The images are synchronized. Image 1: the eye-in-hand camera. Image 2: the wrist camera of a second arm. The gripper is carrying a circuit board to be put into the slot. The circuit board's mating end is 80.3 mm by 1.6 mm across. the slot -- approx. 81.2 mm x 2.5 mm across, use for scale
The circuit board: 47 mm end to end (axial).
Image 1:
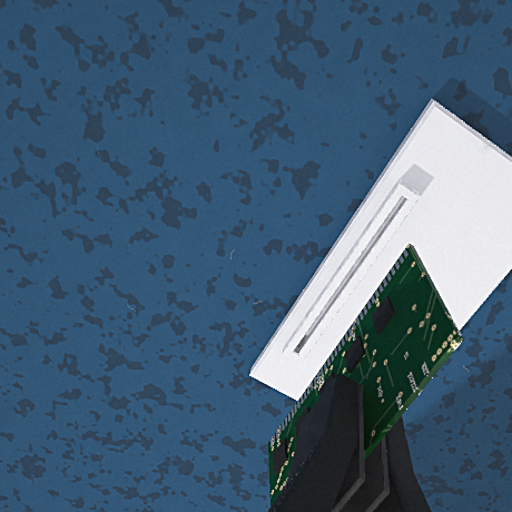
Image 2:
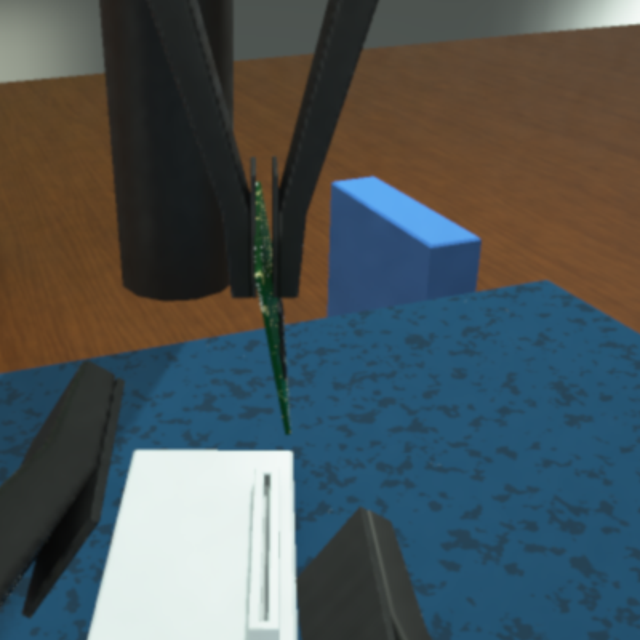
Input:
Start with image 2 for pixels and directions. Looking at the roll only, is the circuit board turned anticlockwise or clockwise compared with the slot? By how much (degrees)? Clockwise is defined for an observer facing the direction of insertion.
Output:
anticlockwise, 1°
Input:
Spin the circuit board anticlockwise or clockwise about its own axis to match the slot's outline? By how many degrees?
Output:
clockwise, 1°
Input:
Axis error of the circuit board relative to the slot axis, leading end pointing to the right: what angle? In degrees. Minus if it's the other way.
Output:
10
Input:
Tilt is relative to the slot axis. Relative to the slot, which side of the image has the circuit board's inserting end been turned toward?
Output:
Right
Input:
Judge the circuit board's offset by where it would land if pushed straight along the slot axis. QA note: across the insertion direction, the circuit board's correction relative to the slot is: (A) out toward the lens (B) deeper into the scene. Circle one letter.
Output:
B
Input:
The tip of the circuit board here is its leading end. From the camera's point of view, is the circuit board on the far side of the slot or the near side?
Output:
The near side
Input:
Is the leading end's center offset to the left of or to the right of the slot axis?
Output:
right
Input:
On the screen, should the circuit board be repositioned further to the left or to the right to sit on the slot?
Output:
It should be repositioned further to the left.
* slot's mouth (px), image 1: [346, 280]
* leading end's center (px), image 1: [334, 353]
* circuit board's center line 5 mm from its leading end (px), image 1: [335, 362]
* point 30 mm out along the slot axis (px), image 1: [345, 313]
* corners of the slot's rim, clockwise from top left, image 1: [400, 198], [406, 201], [299, 352], [294, 350]
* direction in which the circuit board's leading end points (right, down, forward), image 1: [-0.13, -0.56, 0.82]
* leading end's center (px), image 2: [284, 365]
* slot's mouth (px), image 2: [265, 538]
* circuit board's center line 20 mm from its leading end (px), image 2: [273, 307]
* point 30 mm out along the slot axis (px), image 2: [265, 467]
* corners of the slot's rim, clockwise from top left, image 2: [263, 474], [270, 474], [268, 618], [260, 618]
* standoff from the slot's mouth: 70 mm
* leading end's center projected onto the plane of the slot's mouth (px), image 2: [283, 545]
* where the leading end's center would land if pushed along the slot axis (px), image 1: [338, 265]
